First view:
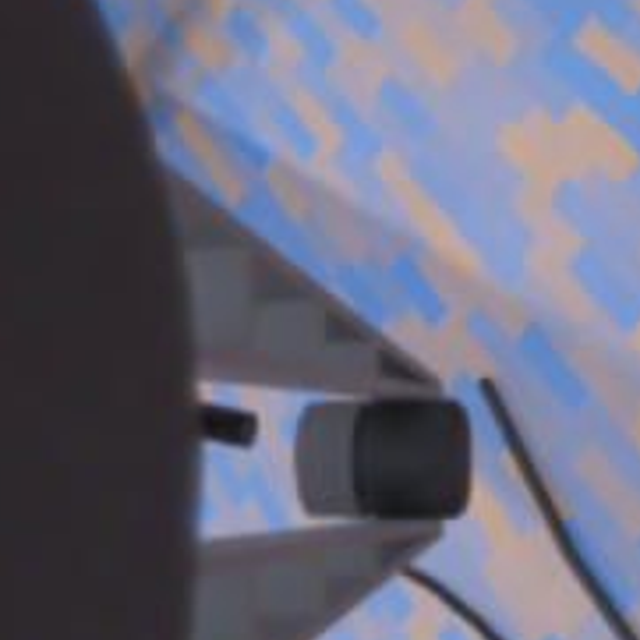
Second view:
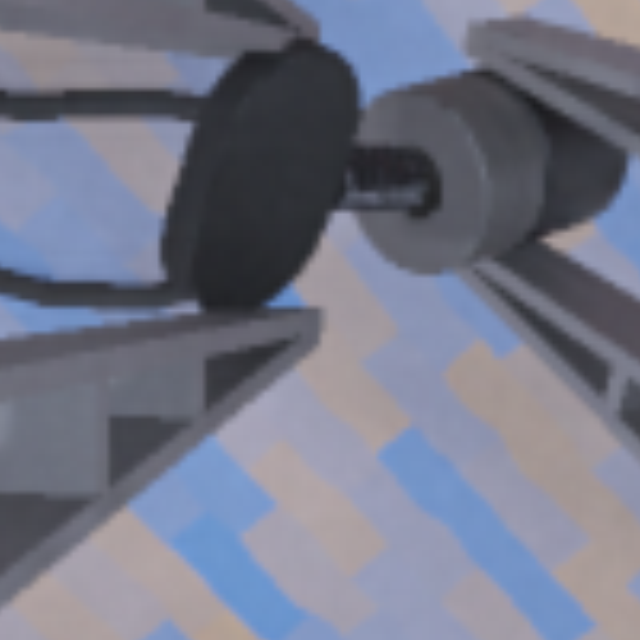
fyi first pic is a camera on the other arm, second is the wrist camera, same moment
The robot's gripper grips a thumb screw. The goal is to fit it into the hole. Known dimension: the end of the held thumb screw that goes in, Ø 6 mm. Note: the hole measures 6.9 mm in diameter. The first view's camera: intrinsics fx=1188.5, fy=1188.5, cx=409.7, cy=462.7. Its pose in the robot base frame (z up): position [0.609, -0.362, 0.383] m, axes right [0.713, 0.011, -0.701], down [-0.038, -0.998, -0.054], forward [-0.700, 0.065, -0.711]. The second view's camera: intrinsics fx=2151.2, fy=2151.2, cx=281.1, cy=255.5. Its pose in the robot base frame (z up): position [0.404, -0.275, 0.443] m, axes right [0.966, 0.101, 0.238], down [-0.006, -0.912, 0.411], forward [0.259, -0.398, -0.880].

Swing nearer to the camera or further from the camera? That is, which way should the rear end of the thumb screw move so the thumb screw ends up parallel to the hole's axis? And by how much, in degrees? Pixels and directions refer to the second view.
further, 7.3 degrees

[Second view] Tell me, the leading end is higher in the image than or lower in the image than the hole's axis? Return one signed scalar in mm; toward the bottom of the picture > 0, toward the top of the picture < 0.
-1

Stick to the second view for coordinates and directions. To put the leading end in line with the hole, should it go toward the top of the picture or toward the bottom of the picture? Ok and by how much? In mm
down, 1 mm

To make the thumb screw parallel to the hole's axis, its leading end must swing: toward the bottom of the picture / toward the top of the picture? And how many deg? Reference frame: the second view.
up, 10.1 degrees

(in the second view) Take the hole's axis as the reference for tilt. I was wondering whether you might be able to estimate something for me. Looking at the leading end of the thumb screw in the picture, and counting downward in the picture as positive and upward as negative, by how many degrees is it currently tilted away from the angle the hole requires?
+10.1°

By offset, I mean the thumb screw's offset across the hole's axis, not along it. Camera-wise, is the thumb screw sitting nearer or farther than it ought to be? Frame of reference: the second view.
nearer
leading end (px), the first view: (251,431)
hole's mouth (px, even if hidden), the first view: (311,459)
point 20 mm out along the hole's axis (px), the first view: (189,460)
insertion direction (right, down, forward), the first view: [0.98, 0.00, -0.21]
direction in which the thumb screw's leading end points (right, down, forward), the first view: [0.95, 0.21, -0.21]
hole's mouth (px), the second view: (411,183)
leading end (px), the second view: (403,178)
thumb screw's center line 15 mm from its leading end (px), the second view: (297,178)
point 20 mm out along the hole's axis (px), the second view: (265,228)
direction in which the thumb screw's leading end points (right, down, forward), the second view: [0.64, -0.03, 0.76]
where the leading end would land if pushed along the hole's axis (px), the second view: (458,161)
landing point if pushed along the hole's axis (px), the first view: (301,430)
